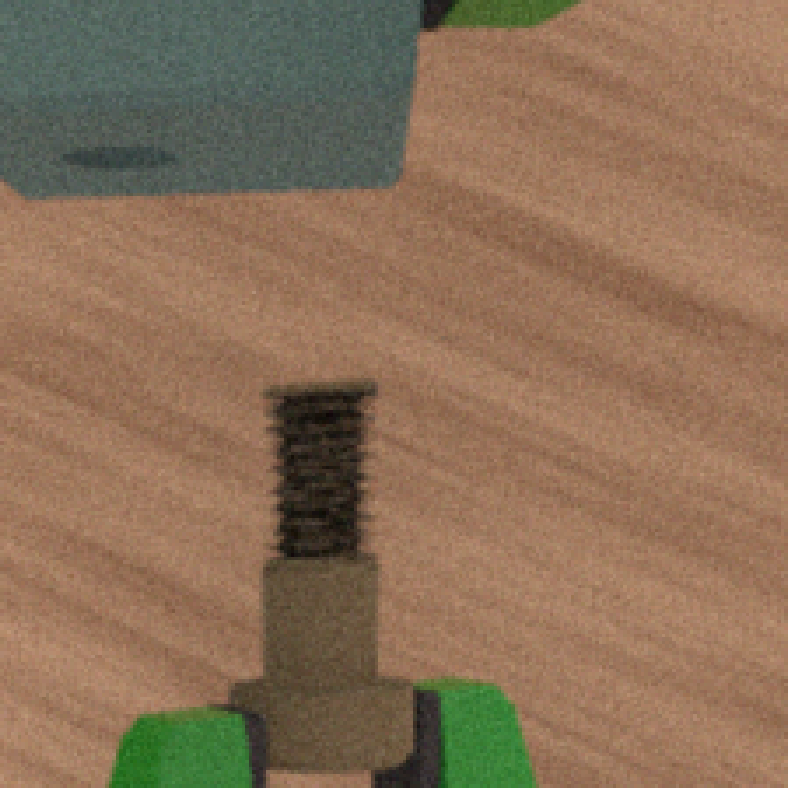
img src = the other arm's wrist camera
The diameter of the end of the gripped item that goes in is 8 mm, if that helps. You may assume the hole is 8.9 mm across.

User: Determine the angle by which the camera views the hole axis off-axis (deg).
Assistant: 79.9 degrees

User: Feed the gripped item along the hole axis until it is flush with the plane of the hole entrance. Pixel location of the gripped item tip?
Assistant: (337, 121)

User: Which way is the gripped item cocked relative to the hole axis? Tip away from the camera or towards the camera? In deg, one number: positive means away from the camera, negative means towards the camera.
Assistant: 1.4

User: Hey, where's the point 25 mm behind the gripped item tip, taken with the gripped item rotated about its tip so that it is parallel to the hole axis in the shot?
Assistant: (295, 754)

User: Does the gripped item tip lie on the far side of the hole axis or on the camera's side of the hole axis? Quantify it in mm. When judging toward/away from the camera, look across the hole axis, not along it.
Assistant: camera's side, 11.2 mm

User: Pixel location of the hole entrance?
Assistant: (121, 158)

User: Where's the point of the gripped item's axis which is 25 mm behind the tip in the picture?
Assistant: (319, 756)

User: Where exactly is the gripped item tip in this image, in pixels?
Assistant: (320, 385)

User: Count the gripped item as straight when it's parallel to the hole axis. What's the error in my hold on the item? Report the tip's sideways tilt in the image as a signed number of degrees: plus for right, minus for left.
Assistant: -3.6°

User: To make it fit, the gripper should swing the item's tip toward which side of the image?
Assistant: Right
